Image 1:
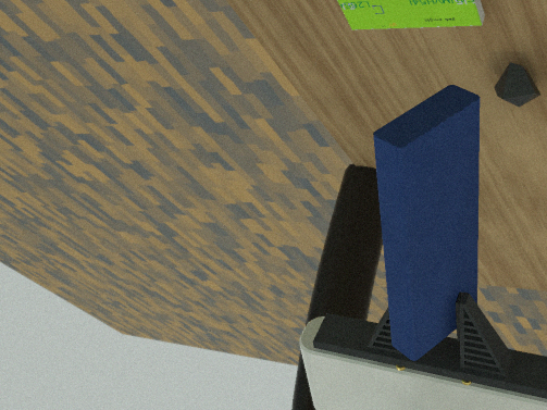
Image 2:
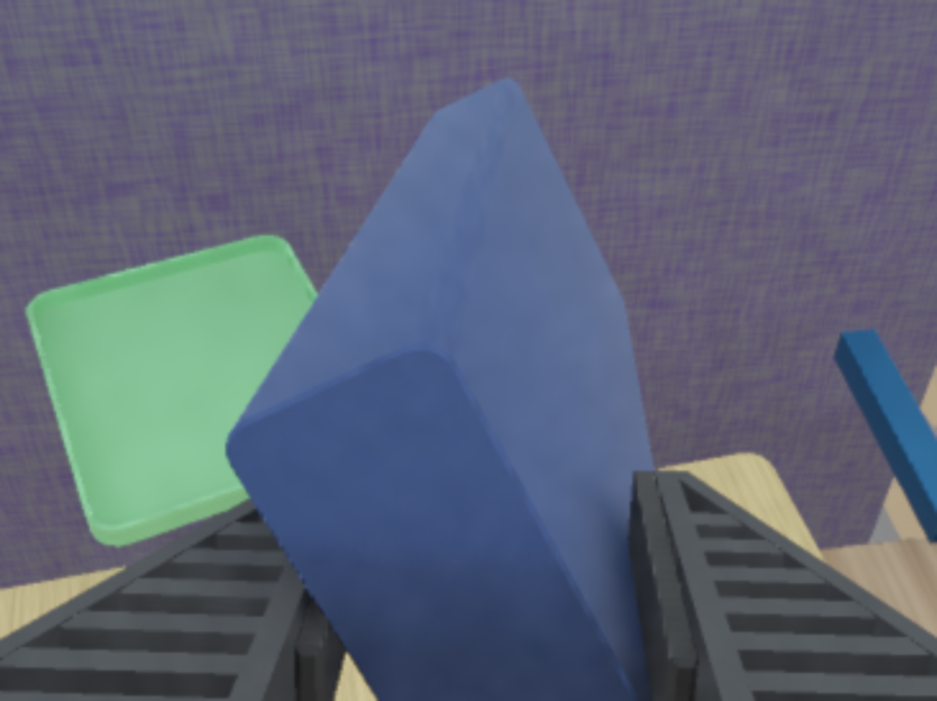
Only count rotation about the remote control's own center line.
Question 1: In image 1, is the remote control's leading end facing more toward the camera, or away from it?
Toward
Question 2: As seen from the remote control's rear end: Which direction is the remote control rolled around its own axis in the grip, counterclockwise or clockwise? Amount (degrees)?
Counterclockwise, 28°
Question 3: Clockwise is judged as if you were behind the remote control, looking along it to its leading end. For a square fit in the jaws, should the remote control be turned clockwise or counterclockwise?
Clockwise
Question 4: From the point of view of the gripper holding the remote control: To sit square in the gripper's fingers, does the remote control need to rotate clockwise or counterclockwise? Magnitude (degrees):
Clockwise, 28°
